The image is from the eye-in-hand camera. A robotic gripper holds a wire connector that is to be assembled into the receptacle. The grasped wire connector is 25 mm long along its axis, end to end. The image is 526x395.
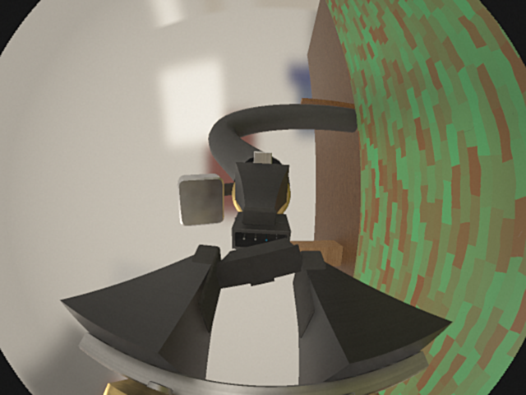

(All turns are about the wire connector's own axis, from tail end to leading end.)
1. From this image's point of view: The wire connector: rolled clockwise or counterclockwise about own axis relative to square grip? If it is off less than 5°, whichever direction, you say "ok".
counterclockwise
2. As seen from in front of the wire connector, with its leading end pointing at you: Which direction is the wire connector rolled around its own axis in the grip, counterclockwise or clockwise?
clockwise
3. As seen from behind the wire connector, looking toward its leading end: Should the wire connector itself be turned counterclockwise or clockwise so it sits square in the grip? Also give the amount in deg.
clockwise, 17°
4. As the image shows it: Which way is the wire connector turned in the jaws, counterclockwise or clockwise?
counterclockwise
